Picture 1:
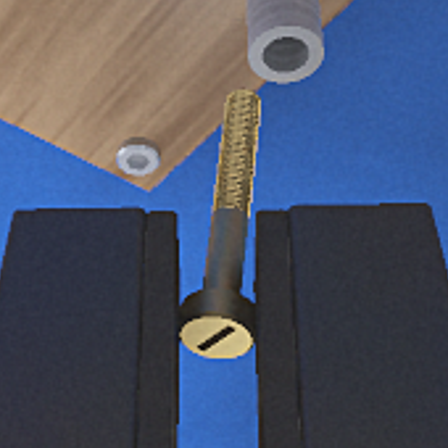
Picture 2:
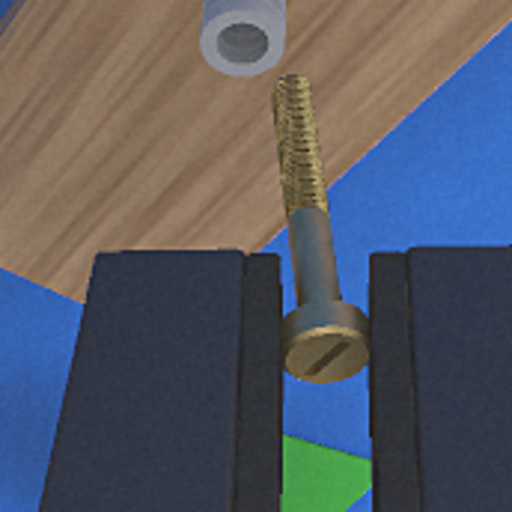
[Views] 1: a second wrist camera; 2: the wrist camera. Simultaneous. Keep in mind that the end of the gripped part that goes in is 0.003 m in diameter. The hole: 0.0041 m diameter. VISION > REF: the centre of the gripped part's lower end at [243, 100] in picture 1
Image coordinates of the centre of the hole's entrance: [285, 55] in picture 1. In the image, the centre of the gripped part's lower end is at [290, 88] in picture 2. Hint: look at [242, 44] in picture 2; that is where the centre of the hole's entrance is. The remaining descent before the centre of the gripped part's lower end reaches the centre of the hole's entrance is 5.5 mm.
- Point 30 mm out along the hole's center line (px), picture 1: [303, 332]
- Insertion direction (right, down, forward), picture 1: [0.09, -0.77, 0.63]
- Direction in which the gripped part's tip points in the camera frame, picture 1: [0.19, -0.77, 0.61]
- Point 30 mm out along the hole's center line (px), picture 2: [226, 353]
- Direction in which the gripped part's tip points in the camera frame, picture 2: [0.00, -0.77, 0.64]
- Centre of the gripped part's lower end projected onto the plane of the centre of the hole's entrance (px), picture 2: [291, 40]
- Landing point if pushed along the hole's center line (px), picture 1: [242, 57]

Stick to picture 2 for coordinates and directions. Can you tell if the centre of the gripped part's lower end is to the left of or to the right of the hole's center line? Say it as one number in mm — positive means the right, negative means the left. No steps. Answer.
3.7

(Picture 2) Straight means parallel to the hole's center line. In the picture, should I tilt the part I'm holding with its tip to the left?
No

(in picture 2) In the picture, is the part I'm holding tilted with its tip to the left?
Yes
